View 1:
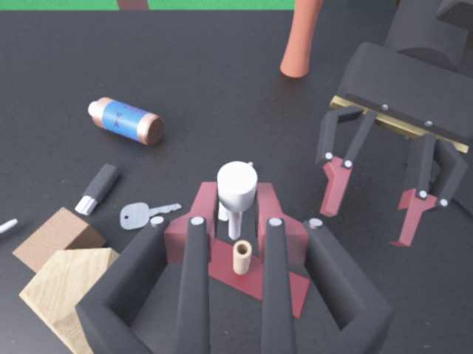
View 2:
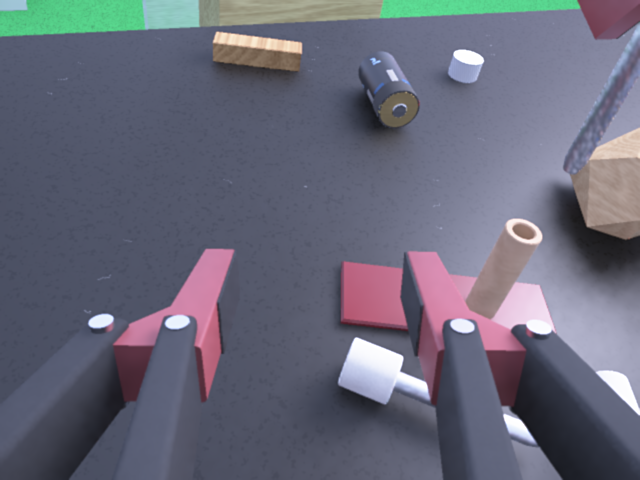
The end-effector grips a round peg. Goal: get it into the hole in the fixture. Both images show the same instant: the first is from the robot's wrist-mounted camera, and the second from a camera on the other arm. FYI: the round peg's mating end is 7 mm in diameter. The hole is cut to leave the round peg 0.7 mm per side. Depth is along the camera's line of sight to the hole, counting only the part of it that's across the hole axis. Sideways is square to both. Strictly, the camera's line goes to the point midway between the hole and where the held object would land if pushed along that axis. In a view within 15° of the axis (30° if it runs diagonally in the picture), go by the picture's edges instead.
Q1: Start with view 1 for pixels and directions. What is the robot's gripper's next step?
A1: Move the round peg 0.0064 m right and 0.0011 m away from the camera. Then guide it straight in.
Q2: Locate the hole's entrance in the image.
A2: (242, 248)
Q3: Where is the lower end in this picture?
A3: (234, 236)
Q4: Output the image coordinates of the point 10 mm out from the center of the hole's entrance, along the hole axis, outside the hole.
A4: (243, 244)
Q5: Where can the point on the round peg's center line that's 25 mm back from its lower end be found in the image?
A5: (235, 220)
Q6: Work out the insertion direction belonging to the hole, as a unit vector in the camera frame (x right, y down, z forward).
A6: [-0.02, 0.56, 0.83]
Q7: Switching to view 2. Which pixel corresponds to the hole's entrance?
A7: (524, 230)
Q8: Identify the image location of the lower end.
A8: (570, 170)
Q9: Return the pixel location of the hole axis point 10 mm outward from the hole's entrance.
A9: (535, 210)
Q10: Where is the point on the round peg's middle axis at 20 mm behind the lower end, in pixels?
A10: (600, 117)
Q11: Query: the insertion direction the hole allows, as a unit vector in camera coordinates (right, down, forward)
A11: [-0.13, 0.70, 0.70]
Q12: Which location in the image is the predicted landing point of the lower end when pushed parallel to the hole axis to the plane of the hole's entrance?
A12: (536, 226)
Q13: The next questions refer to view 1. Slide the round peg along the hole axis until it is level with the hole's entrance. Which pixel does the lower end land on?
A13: (234, 249)
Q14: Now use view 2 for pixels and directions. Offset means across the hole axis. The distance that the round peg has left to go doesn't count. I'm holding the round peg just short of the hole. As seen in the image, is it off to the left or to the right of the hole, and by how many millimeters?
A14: To the right, 3.0 mm
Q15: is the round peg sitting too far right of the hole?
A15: yes
